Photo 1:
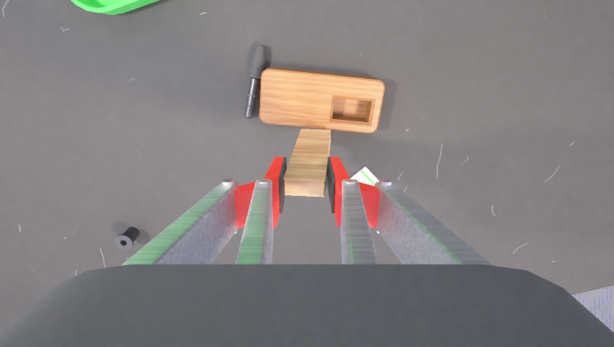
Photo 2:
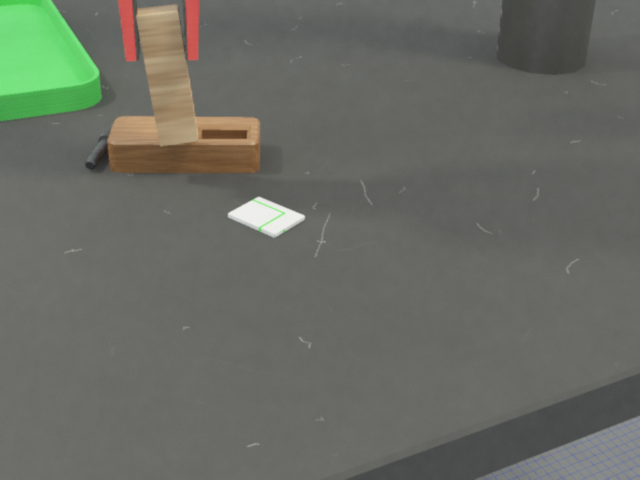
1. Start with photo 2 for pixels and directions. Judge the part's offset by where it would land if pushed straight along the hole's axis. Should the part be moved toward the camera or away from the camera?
away from the camera
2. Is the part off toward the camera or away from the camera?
toward the camera
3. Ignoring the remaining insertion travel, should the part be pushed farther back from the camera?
Yes.
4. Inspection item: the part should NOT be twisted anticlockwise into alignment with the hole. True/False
True
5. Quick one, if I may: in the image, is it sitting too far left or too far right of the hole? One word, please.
left
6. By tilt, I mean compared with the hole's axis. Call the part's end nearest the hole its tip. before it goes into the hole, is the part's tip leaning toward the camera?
no
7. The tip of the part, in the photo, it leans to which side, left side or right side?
right
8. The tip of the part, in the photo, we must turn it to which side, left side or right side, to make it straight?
left
